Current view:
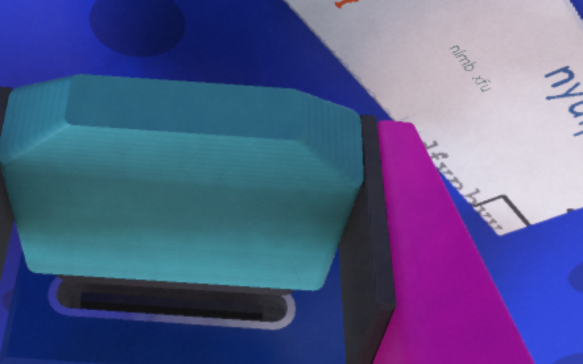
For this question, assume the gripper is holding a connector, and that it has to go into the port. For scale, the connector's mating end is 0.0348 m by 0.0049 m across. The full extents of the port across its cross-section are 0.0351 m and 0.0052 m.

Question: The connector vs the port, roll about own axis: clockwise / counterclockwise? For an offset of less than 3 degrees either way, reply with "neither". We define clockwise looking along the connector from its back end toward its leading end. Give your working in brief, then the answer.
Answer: Across its leading end, its midline runs from (56, 265) to (296, 280)
Matched to the port, that would run from (56, 265) to (296, 280)
So it's rolled about 0°
Final answer: neither

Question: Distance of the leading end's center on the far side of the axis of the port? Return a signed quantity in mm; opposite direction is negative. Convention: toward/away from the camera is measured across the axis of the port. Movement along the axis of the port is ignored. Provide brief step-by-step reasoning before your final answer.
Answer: Leading end at (176, 272), port at (172, 300)
Gap along the axis ≈ 10.5 mm
Pushed straight in, it lands at (173, 310)
Its miss has a component of 10.1 px to the near side
Scale that way ≈ 5.93 px/mm
Offset = 10.1 / 5.93 = 1.7 mm
Final answer: -1.7

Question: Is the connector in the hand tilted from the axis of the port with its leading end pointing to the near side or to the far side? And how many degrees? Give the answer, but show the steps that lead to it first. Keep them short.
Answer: If it were straight, the connector would be seen about 32° from end-on
It's seen about 23° from end-on
Its back end leans 32 - 23 = 9° to the near side, so its leading end points to the far side
Final answer: 9 degrees to the far side

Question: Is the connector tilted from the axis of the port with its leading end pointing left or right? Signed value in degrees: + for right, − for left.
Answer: +1
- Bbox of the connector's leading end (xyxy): [54, 249, 296, 296]
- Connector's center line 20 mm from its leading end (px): (180, 209)
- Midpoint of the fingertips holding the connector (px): (184, 145)
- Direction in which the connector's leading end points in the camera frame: [-0.06, 0.58, 0.81]
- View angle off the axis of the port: 30 degrees
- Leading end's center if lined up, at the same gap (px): (175, 262)
